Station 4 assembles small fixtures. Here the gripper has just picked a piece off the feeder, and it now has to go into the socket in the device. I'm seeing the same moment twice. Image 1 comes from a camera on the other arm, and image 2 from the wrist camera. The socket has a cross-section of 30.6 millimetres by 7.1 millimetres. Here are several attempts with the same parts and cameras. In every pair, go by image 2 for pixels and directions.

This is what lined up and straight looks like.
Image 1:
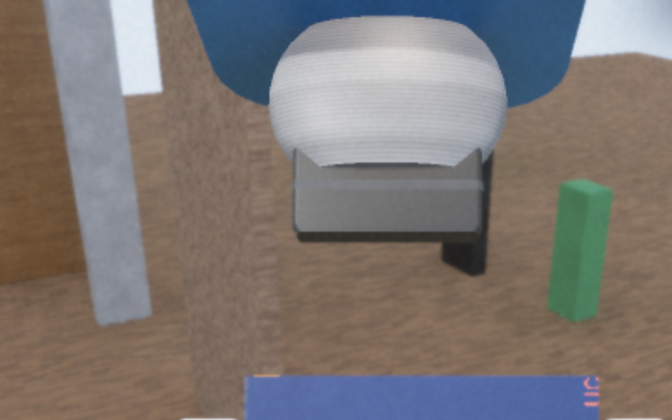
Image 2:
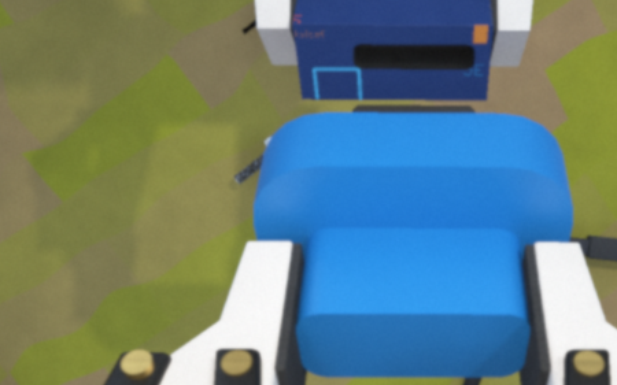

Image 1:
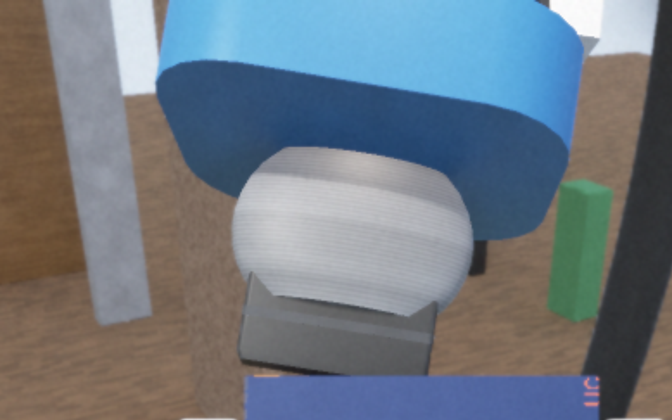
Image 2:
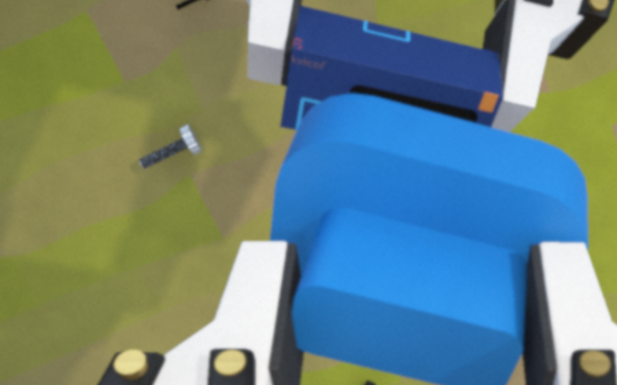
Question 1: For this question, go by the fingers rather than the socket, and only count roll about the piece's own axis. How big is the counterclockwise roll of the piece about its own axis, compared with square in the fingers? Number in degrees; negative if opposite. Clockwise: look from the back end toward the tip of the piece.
-12
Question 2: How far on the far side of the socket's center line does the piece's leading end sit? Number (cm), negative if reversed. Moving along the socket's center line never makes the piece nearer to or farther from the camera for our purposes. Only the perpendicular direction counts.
+0.26
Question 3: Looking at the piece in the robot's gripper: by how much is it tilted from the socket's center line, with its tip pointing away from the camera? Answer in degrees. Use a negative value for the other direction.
+3
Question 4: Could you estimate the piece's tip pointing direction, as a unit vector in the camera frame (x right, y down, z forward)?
[0.13, -0.72, 0.69]
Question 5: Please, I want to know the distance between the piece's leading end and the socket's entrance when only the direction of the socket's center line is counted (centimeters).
0.24 cm

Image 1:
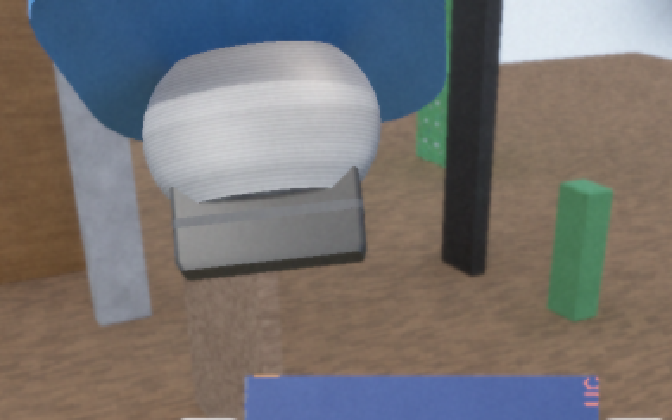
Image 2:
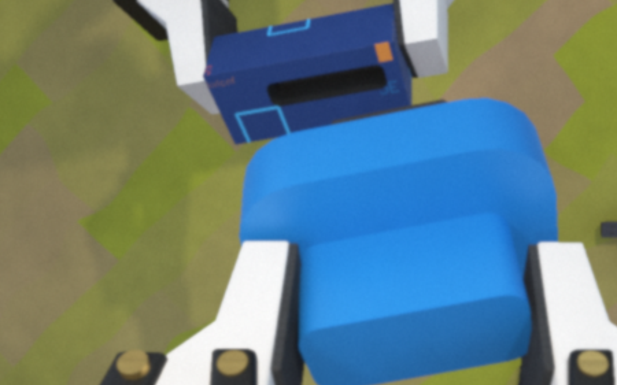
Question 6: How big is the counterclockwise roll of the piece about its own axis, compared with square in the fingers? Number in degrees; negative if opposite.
+10
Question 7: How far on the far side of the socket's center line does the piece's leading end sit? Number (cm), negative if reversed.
-0.61
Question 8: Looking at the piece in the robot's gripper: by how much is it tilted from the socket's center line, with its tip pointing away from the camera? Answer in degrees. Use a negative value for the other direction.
+2
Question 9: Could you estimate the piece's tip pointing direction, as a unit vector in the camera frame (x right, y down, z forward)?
[-0.10, -0.74, 0.66]
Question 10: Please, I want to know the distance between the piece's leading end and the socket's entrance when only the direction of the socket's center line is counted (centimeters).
1.86 cm
